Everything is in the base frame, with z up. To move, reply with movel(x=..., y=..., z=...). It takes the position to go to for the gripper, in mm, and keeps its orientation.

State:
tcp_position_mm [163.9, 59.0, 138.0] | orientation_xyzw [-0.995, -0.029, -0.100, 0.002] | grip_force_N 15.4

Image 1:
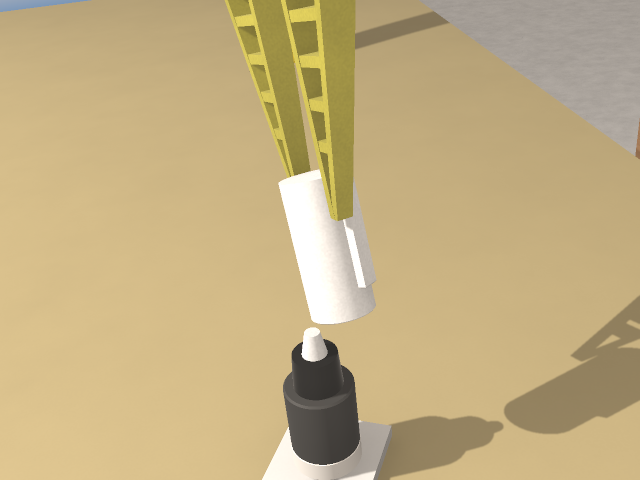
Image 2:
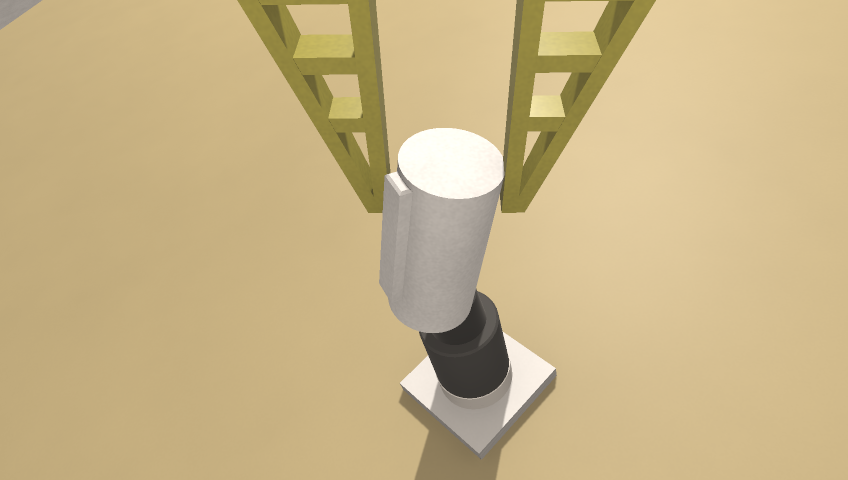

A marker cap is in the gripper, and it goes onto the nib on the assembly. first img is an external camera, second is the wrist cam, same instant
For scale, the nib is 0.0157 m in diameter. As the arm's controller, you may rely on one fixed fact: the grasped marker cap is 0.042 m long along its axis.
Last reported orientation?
[-0.995, -0.029, -0.100, 0.002]
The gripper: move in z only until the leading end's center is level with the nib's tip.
movel(x=163.9, y=59.0, z=133.3)
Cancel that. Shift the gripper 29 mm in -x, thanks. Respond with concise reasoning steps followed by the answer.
Now at [163.9, 59.0, 138.0]
Move by [-29.0, 0.0, 0.0]
x: 163.9 - 29.0 = 134.9
y: 59.0 + 0.0 = 59.0
z: 138.0 + 0.0 = 138.0
So: movel(x=134.9, y=59.0, z=138.0)
